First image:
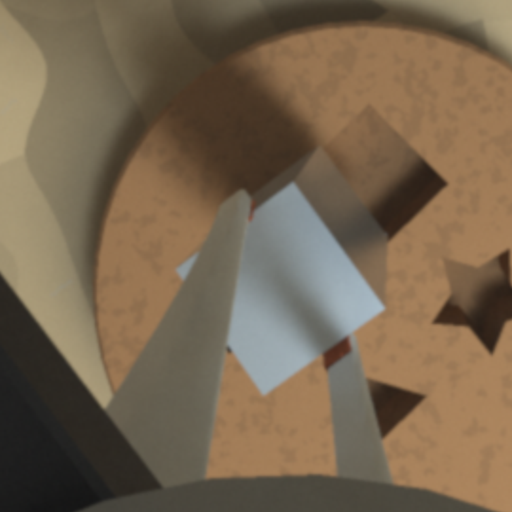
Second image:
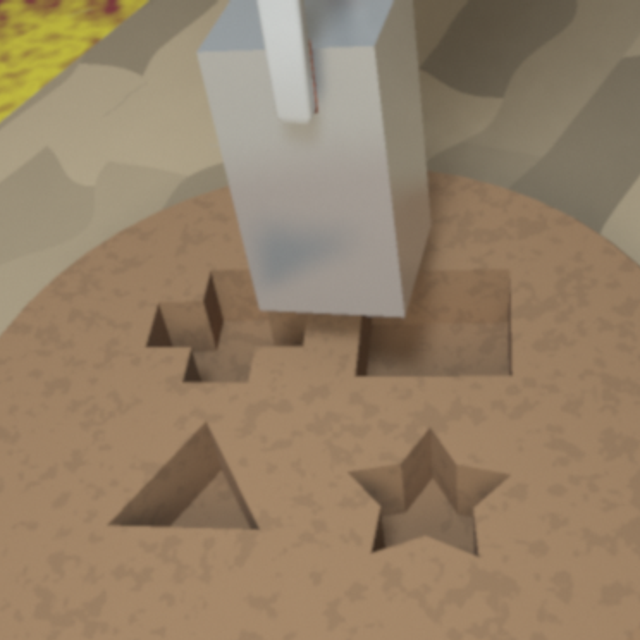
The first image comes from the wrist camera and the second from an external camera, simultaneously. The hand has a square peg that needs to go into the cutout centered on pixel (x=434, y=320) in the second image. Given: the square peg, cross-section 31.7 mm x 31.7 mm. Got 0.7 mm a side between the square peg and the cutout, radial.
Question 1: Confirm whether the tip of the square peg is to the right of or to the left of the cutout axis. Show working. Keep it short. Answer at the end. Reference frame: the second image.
Tip at [347, 266], cutout at [434, 320]
Gap along the axis ≈ 11.7 mm
Pushed straight in, it lands at [352, 304]
Its miss has a component of 80.9 px to the left
Scale that way ≈ 4.45 px/mm
Offset = 80.9 / 4.45 = 18.2 mm
Answer: Left
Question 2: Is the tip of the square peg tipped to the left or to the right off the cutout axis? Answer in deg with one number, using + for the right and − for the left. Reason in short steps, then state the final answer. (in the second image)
Tip at [347, 266]
50 mm back along its center line: [313, 53]
If it were straight, that would be at [321, 61]
The difference has a component of 7.8 px to the left
At about 5.42 px/mm, that's 7.8 / 5.42 = 1.4 mm
Its back end leans asin(1.4 / 50) = 2° that way, so its tip points to the right
Answer: +2
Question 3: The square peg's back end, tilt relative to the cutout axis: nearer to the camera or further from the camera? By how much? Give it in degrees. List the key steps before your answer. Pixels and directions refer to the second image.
If it were straight, the square peg would be seen about 49° from end-on
It's seen about 53° from end-on
Its back end leans 53 - 49 = 4° further from the camera, so its tip points nearer to the camera
Answer: Further, 4°
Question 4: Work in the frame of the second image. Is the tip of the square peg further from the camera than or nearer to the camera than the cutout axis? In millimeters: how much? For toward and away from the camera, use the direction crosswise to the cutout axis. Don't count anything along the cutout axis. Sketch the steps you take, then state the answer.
Tip at [347, 266], cutout at [434, 320]
Gap along the axis ≈ 11.7 mm
Pushed straight in, it lands at [352, 304]
Its miss has a component of 24.0 px further from the camera
Scale that way ≈ 3.1 px/mm
Offset = 24.0 / 3.1 = 7.7 mm
Answer: Further, 7.7 mm
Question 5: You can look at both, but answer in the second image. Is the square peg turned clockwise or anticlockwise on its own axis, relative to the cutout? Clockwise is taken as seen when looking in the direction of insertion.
Clockwise
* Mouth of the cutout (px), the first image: [368, 182]
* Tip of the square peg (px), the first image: [308, 223]
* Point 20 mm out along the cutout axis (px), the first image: [371, 197]
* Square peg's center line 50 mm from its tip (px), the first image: [284, 275]
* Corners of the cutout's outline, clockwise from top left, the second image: [366, 271], [510, 268], [512, 376], [354, 376]
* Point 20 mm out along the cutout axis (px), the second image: [432, 252]
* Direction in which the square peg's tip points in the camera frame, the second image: [0.17, 0.69, 0.70]
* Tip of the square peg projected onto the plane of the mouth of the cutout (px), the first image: [310, 213]
